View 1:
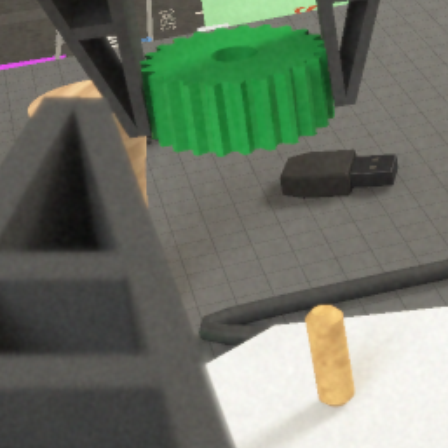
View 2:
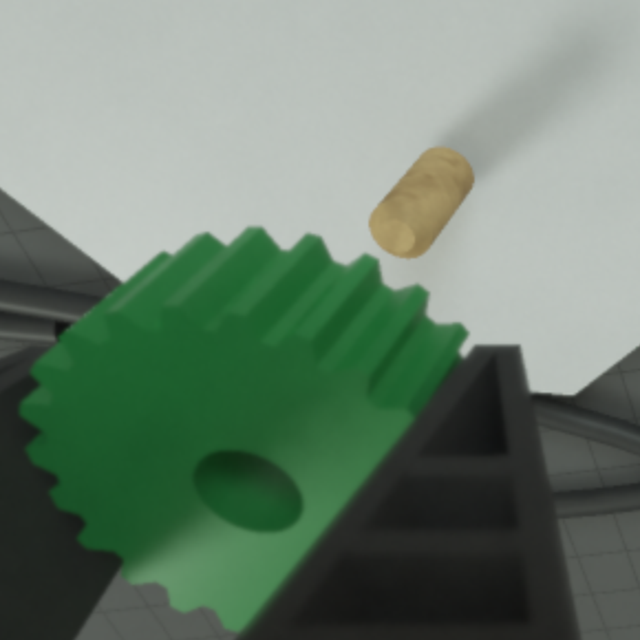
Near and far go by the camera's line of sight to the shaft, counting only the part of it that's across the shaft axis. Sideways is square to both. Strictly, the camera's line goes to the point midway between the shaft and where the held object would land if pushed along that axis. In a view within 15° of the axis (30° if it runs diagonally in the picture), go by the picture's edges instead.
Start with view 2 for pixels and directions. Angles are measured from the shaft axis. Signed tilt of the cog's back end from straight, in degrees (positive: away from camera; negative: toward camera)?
+2°
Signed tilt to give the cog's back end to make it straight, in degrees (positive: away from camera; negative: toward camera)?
-2°
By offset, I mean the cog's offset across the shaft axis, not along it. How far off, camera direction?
9 mm too close to the camera.
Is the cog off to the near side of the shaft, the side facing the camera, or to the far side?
near
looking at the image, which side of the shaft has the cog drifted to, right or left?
right
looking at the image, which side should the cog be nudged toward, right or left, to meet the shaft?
left
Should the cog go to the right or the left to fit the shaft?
It should go to the left.
